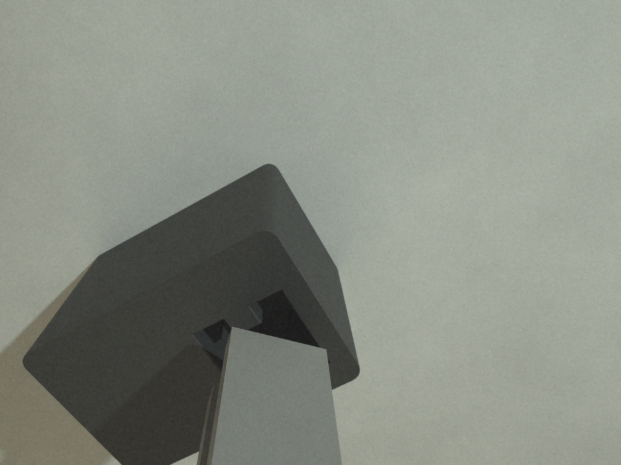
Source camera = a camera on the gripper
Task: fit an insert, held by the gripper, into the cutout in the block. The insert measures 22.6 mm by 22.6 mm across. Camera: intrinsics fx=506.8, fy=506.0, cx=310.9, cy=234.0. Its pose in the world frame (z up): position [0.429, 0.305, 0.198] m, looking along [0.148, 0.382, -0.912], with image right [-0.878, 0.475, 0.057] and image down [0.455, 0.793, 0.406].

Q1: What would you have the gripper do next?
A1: Turn the insert 43.2° clockwise, as seen from its rear end. Then push it straight in.
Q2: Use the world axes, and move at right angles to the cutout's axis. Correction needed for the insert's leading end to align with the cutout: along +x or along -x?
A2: +x
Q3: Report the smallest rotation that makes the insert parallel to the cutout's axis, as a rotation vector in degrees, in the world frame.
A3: [0, 0, 0]
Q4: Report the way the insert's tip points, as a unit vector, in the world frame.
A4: [0.00, 0.00, -1.00]
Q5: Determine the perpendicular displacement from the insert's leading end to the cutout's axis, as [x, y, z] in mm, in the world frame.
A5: [1.5, 0.3, 0.0]
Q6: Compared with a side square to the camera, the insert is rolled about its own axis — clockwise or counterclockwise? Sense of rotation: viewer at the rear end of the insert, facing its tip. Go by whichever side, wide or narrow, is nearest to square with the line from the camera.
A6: clockwise
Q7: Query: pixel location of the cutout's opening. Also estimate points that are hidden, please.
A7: (262, 349)
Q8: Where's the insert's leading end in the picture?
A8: (266, 372)
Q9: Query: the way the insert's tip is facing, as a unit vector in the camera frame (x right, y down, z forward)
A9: [-0.06, -0.41, 0.91]
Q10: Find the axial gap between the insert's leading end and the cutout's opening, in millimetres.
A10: 10.6
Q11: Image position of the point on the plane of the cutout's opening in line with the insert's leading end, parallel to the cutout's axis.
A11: (267, 346)
